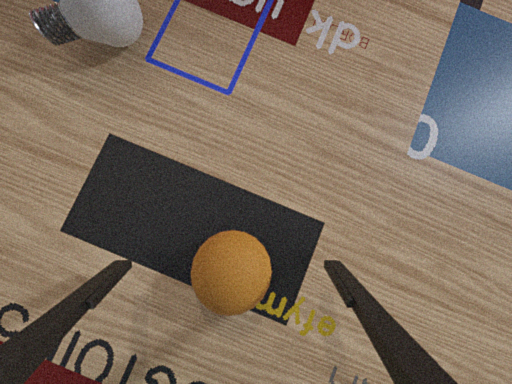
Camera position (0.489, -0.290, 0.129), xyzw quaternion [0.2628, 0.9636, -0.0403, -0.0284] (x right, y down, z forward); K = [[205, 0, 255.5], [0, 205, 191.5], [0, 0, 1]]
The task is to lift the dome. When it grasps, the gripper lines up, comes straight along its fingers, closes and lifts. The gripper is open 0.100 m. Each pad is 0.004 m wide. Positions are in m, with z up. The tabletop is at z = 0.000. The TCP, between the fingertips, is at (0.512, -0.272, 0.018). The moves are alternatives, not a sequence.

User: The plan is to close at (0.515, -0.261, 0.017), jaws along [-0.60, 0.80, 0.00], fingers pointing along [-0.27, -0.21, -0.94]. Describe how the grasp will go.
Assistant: It slips out of the fingers as they lift.

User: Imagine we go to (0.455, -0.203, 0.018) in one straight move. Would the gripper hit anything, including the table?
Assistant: Yes
